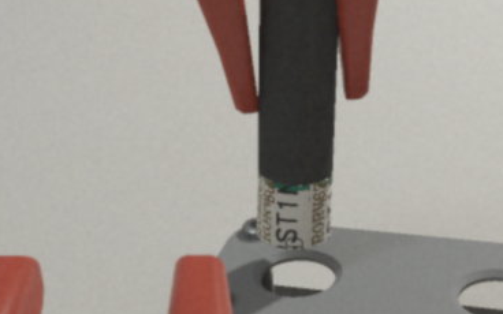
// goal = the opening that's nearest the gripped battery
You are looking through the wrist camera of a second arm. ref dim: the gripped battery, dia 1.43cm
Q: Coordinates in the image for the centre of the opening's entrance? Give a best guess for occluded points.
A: (297, 272)
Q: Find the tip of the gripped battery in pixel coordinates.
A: (293, 234)
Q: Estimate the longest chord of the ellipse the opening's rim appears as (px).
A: 76 px
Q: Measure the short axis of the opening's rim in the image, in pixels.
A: 40 px
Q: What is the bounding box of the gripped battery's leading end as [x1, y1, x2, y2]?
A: [257, 218, 330, 250]
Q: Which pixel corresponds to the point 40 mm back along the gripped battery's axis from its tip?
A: (298, 32)
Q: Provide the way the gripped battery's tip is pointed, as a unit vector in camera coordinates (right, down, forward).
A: [-0.03, 0.87, 0.49]
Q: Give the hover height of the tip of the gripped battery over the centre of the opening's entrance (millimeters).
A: 6.7 mm
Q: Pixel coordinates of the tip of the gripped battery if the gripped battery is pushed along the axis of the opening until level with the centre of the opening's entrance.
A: (295, 263)
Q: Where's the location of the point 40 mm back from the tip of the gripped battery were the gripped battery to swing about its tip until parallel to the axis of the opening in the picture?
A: (282, 38)
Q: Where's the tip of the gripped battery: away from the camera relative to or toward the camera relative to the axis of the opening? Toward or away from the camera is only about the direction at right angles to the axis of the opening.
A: away
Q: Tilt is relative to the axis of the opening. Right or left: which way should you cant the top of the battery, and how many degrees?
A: Left, 4 degrees
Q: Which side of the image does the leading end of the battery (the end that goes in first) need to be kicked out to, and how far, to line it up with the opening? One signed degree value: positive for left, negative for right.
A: -4°
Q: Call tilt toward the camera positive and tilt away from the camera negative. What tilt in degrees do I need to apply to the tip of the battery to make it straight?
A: -4°
